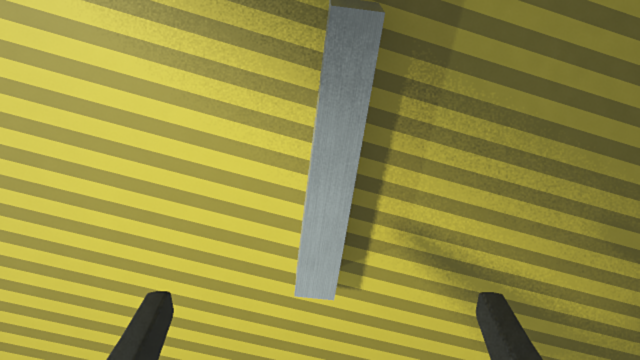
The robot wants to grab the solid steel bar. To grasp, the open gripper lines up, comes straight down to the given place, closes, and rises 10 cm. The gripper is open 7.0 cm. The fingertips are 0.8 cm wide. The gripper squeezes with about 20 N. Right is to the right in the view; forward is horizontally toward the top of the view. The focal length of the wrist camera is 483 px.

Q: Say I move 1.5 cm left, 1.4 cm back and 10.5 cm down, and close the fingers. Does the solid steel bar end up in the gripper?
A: Yes.

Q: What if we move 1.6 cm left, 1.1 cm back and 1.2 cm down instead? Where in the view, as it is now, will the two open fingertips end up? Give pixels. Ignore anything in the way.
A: [131, 303] and [397, 304]
